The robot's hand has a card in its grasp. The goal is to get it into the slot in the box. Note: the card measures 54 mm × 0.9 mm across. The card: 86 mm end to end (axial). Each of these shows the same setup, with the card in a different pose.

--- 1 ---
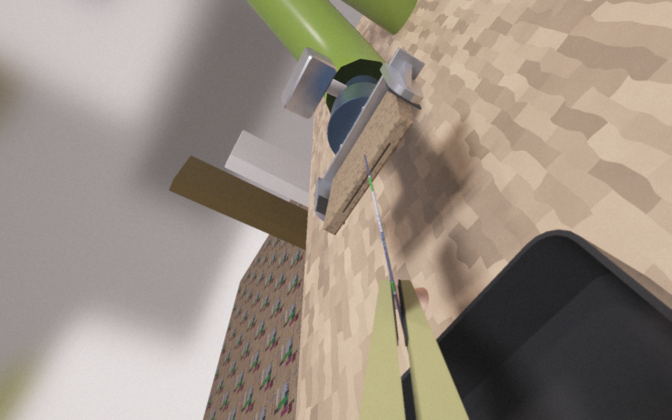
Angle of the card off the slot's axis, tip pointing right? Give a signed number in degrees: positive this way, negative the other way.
-7.9
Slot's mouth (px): (365, 180)
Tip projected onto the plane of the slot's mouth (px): (374, 183)
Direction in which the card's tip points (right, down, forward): [-0.05, -0.61, 0.79]
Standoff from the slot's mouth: 13 mm

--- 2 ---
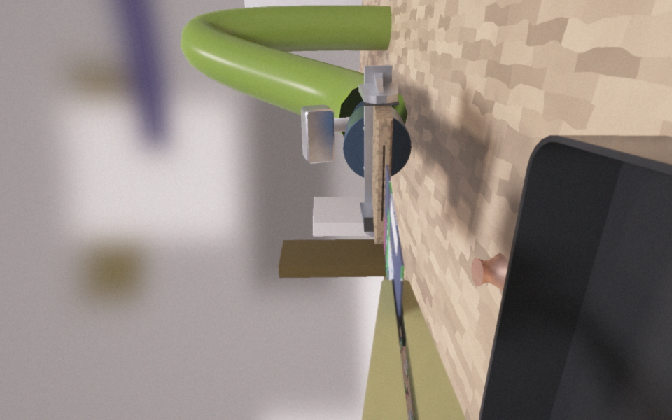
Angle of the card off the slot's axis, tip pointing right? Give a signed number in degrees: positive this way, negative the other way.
0.0
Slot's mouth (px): (383, 185)
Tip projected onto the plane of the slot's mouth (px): (383, 185)
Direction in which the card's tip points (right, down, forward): [0.06, -0.50, 0.86]
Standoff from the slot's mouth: 29 mm

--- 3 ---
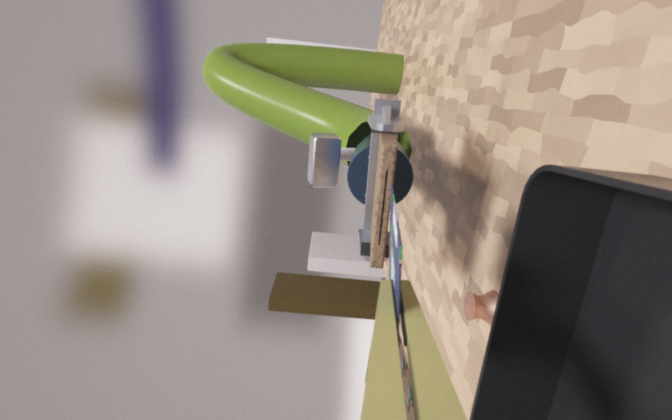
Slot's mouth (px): (383, 209)
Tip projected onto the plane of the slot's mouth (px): (388, 209)
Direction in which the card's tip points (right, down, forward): [0.11, -0.31, 0.94]
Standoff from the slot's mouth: 28 mm

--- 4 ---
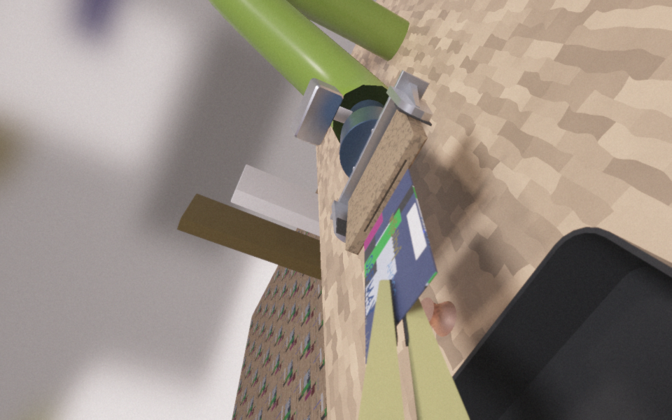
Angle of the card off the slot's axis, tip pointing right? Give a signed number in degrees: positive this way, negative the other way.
-0.1
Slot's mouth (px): (384, 198)
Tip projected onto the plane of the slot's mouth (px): (384, 198)
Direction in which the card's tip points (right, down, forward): [0.06, -0.50, 0.86]
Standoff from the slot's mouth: 12 mm

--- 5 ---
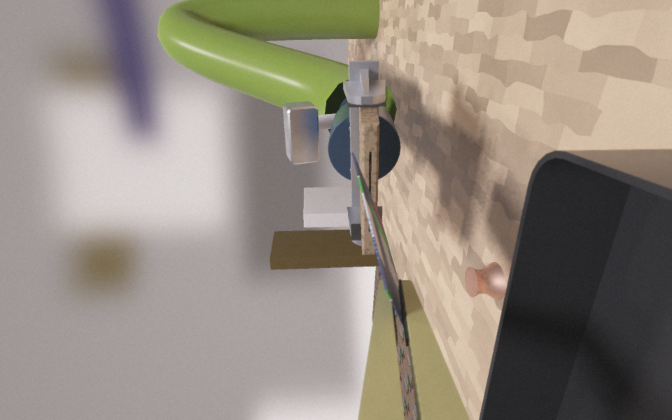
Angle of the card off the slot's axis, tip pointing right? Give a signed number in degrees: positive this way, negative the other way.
-6.3
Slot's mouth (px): (370, 194)
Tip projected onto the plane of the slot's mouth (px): (367, 181)
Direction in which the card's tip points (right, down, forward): [-0.10, -0.66, 0.75]
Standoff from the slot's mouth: 10 mm

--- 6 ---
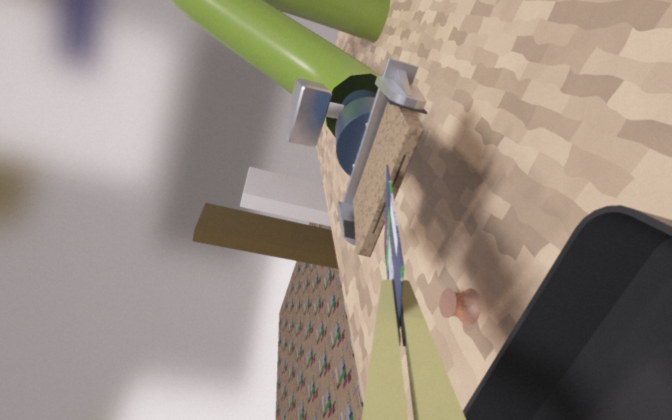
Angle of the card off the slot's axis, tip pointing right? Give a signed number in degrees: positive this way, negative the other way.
2.3
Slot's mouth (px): (388, 196)
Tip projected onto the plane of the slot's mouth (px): (385, 204)
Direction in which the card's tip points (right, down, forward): [0.06, -0.50, 0.86]
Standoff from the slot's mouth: 4 mm

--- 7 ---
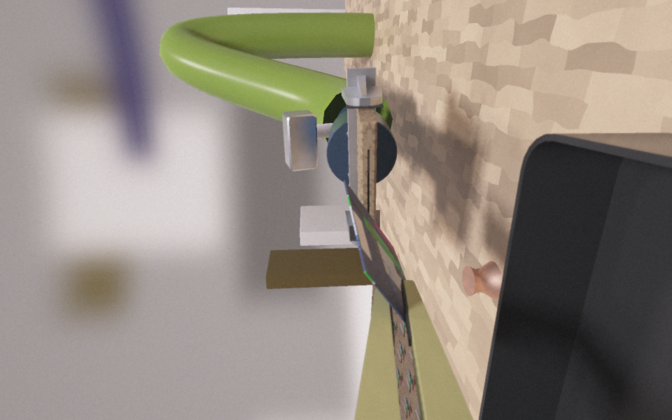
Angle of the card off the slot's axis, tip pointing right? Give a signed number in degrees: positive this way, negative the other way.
-5.2
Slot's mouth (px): (368, 192)
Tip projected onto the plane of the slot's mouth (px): (368, 203)
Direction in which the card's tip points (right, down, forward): [-0.06, -0.44, 0.90]
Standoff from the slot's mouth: 15 mm

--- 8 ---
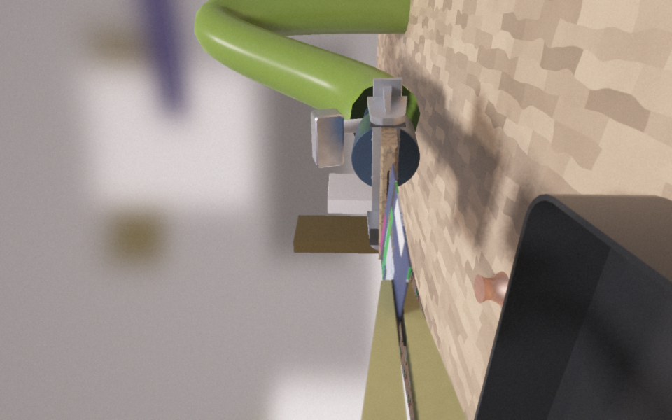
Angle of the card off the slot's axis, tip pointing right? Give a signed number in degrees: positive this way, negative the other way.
-2.8
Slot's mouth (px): (387, 207)
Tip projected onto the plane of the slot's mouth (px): (386, 186)
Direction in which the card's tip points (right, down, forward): [0.06, -0.51, 0.86]
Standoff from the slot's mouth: 23 mm
